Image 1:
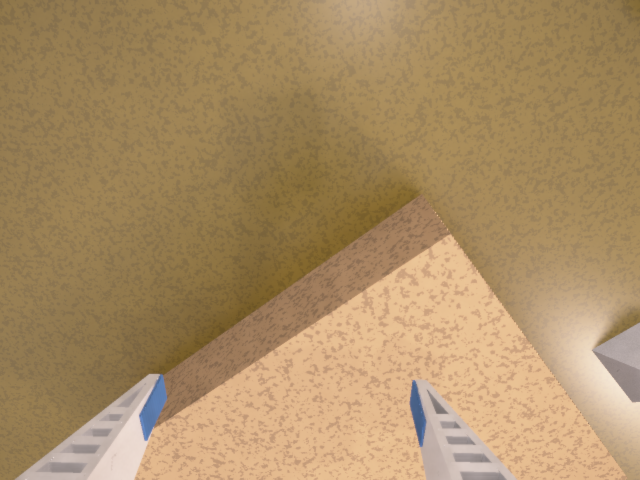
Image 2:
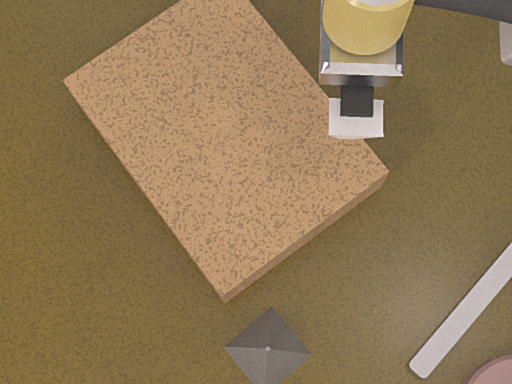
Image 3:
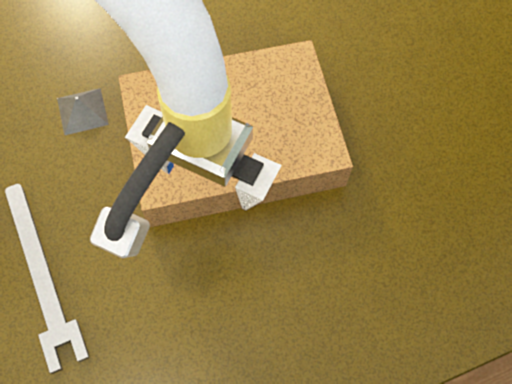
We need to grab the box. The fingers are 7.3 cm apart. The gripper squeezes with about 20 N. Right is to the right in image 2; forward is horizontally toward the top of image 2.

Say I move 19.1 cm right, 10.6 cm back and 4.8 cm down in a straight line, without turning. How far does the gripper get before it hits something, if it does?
All the way
